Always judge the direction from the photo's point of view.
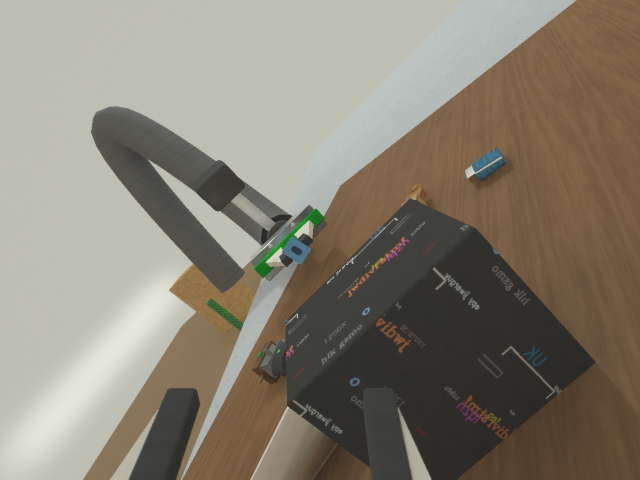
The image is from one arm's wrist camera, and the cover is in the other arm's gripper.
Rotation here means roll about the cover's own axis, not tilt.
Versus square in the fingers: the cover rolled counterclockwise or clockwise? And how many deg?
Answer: Counterclockwise, 12°
